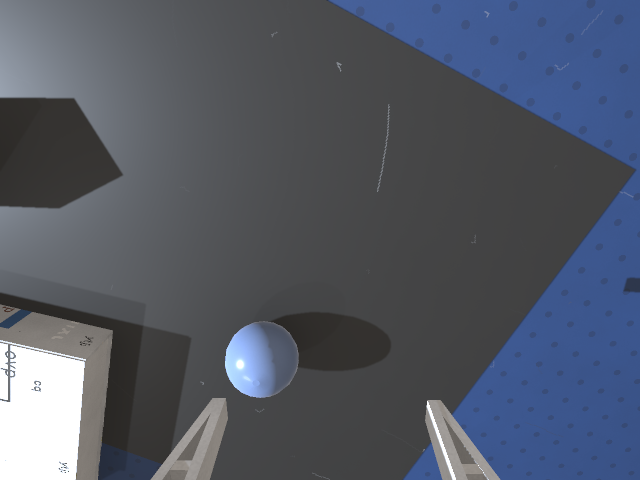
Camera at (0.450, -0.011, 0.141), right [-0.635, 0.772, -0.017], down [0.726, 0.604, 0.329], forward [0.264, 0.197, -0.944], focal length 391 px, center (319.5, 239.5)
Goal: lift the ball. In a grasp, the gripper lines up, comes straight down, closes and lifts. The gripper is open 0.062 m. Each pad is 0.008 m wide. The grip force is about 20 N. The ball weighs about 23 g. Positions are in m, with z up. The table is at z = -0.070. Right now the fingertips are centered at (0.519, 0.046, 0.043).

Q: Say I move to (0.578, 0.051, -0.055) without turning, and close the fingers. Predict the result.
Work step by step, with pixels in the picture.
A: Open fingertips: (215, 351) and (320, 352)
Their height above the table: 0.015 m
Way in: clear.
The fingers overlap it by 0.026 m from their tips.
Width at the pads: 0.041 m
Once gripped, the pads press on it head-on.
Weight: about 23 g
Center of mass: (262, 358), 0.001 m horizontally from the middle of where it's gripped
The pads can hold that.
Answer: It's held firmly, and lifts cleanly.
